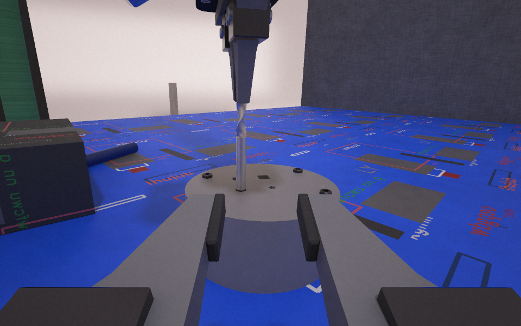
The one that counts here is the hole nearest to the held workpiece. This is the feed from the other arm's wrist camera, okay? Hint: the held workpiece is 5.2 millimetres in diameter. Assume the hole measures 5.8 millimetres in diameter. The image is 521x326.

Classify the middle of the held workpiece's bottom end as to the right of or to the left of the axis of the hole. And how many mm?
0.1 mm right

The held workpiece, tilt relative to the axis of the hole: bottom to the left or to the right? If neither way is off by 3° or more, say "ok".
ok

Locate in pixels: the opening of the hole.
[240, 189]

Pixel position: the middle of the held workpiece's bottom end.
[240, 189]

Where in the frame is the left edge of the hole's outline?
[235, 189]

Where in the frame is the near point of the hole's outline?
[240, 191]

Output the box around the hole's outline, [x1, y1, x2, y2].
[235, 187, 246, 191]

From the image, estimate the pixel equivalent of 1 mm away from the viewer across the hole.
0.7

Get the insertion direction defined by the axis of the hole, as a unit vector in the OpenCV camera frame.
[-0.02, 0.96, 0.29]

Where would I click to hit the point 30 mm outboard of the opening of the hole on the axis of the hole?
[241, 135]

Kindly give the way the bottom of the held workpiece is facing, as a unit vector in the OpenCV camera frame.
[-0.02, 0.96, 0.29]

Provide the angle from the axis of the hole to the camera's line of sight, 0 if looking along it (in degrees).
68

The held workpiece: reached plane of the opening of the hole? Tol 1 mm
Yes

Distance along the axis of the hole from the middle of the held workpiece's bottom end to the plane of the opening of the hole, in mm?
0.1 mm

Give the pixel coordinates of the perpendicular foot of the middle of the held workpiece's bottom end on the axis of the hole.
[240, 189]

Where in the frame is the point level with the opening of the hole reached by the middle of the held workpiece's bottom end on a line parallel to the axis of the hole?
[240, 189]
